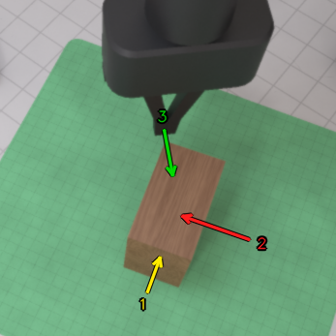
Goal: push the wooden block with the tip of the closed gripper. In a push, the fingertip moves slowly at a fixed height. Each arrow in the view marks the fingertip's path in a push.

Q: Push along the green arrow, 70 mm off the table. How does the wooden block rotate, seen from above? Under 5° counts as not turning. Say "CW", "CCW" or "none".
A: none

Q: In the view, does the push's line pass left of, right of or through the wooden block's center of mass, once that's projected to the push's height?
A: Through it

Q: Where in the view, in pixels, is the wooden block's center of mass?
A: [172, 216]

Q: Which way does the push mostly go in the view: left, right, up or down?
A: down
